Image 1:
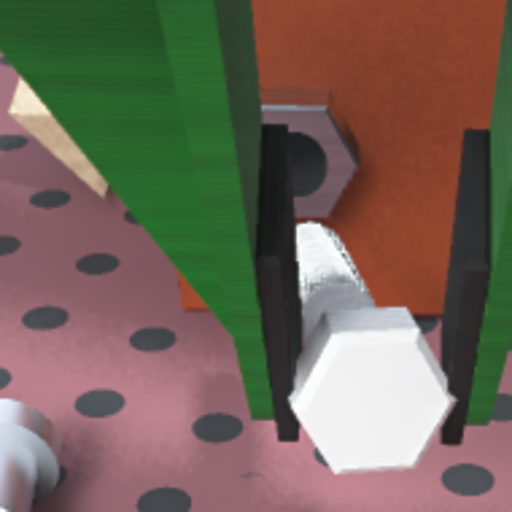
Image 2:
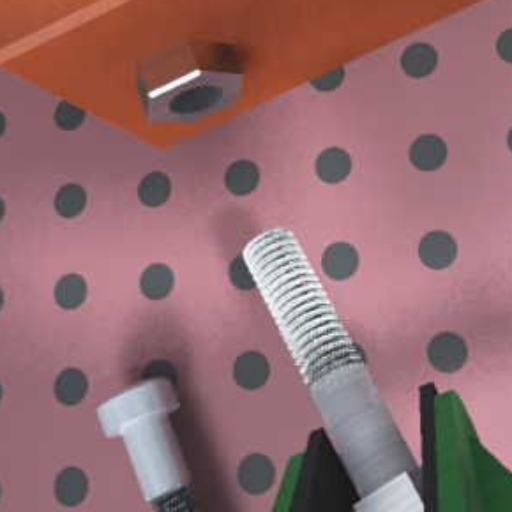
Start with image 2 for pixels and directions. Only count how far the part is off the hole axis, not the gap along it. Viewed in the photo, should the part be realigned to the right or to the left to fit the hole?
Left
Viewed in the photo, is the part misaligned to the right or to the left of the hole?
Right
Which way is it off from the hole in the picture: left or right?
Right
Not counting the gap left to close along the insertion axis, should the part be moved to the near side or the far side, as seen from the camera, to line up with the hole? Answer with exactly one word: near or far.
far
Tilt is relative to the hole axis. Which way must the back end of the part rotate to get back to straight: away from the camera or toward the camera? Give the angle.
Away from the camera, 14°
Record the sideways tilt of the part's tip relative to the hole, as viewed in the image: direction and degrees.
Left, 6°
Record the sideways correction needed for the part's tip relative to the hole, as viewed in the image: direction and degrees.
Right, 6°
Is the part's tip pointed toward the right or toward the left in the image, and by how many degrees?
Toward the left, 6°
